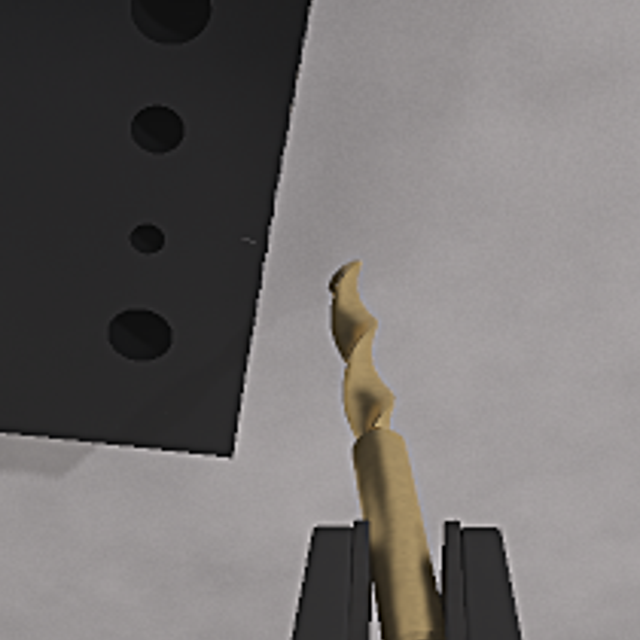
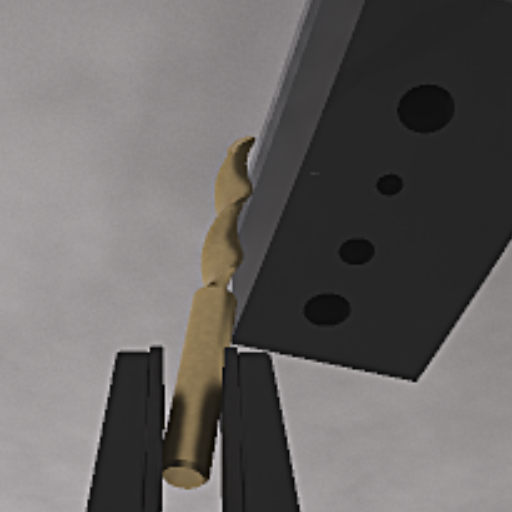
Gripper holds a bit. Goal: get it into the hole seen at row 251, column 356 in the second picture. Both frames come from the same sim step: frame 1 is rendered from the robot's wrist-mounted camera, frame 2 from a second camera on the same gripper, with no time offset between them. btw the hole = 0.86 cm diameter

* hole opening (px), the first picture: [157, 129]
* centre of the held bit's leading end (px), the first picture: [345, 275]
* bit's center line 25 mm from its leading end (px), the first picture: [362, 363]
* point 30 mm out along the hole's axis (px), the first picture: [130, 225]
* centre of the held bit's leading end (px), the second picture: [241, 146]
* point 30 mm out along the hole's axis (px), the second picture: [366, 348]
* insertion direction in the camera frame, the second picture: [0.10, -0.75, 0.65]
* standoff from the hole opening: 1.5 mm
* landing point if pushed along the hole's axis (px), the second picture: [241, 142]
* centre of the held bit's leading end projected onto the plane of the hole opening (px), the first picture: [344, 271]

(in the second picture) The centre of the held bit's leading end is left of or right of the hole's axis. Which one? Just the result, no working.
left

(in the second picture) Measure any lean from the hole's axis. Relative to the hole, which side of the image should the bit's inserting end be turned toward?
Left

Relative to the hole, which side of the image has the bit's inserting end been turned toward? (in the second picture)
Right

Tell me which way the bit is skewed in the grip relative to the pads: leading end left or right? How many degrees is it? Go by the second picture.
8° right

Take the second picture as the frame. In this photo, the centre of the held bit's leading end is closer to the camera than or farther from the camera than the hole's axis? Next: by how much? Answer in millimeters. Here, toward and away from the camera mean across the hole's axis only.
32.9 mm closer

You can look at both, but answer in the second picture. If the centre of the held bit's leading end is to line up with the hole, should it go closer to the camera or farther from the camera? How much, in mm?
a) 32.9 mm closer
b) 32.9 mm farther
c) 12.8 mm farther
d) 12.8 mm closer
b
